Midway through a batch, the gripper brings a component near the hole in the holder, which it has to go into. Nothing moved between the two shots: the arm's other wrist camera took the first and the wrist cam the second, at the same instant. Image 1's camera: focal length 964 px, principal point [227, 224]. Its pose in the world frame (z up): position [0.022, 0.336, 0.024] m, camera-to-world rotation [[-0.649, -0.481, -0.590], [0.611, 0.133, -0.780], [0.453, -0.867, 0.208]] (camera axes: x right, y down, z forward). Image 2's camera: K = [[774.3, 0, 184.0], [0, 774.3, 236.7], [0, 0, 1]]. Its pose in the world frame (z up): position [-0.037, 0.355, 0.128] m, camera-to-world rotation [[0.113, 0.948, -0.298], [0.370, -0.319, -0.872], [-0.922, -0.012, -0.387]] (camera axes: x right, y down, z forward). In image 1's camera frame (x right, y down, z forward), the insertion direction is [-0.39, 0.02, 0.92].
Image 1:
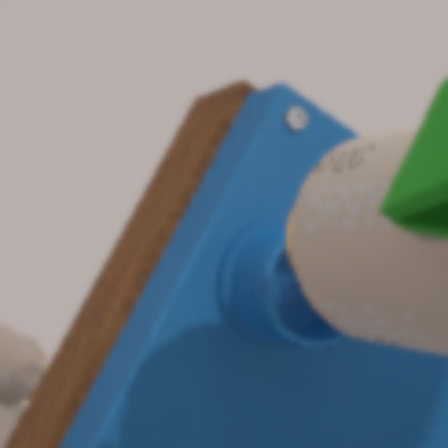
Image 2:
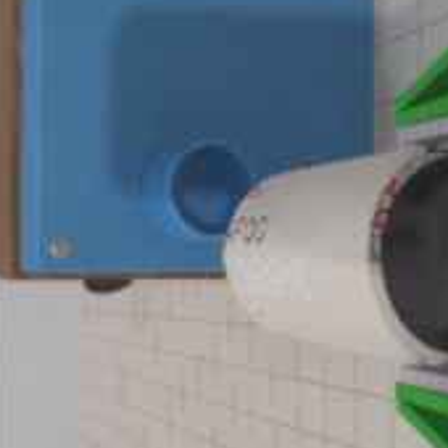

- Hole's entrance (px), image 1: [320, 286]
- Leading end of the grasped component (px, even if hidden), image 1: [334, 238]
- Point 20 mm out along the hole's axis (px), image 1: [380, 291]
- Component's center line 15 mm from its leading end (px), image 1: [389, 237]
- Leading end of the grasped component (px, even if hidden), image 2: [262, 254]
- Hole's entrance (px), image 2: [214, 189]
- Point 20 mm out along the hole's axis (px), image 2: [258, 182]
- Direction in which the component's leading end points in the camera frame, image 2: [-0.39, 0.02, 0.92]
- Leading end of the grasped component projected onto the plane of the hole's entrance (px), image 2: [206, 253]
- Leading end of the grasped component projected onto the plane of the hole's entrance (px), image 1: [263, 239]
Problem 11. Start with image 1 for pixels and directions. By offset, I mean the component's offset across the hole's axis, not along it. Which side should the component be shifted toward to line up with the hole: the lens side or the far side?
the far side
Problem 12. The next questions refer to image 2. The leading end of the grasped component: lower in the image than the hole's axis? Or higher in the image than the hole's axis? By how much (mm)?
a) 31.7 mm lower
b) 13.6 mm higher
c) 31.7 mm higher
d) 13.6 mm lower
d
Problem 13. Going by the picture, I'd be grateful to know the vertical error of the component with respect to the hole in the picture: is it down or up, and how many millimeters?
Down, 13.6 mm
